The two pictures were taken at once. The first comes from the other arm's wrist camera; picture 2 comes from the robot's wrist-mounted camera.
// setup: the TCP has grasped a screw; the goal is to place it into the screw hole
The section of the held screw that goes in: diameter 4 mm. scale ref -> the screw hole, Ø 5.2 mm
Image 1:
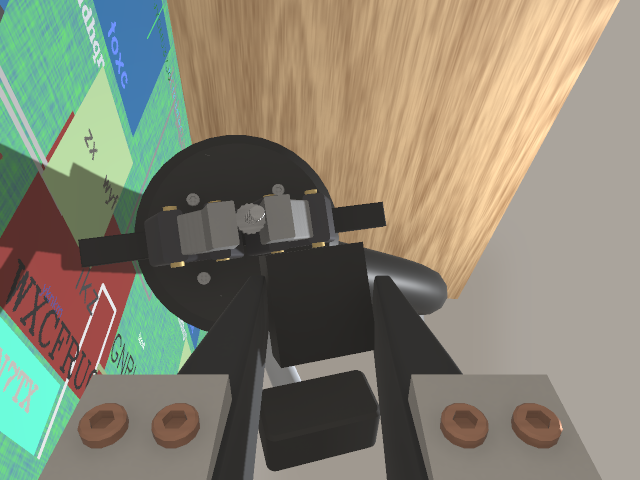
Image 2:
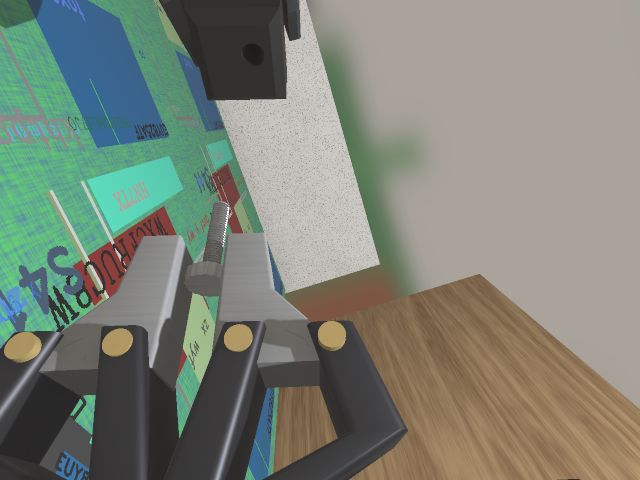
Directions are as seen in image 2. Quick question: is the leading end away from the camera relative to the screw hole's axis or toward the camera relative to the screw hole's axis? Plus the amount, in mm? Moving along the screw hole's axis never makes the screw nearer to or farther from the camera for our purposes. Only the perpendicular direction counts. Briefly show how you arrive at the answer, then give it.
Image 2: leading end at (221, 206), screw hole at (253, 55)
Image 1: leading end at (257, 212), screw hole at (322, 303)
Let g be the gap along the axis, d the offset away from image 2's camera, and s the offset to the right in image 2
s ≈ -2.6 mm
In image 2 it looks 34.1 mm out along the axis: 0.49 g + 0.87 d + 0.02 s = 34.1
In image 1 it looks -17.0 mm across the axis (down is positive): -0.71 d - 0.7 s = -17.0
Solving: g = 22.6 mm, d = 26.5 mm
=> away, 26.5 mm
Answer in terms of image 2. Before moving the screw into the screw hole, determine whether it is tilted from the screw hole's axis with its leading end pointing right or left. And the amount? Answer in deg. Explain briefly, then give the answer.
Leading end at (221, 206)
20 mm back along its center line: (209, 278)
If it were straight, that would be at (211, 278)
The difference has a component of 2.2 px left
At about 4.93 px/mm, that's 2.2 / 4.93 = 0.4 mm
Its back end leans asin(0.4 / 20) = 1° that way, so its leading end points right
=> right, 1 degree
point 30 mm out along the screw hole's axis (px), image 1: (299, 295)
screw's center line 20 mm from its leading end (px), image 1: (250, 218)
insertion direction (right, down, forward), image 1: [0.22, -0.04, -0.98]
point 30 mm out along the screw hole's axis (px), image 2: (242, 144)
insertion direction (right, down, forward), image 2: [-0.04, -0.81, 0.59]
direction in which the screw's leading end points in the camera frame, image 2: [-0.02, -0.81, 0.59]
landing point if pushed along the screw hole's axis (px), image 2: (230, 143)
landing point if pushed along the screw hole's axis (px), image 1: (267, 202)
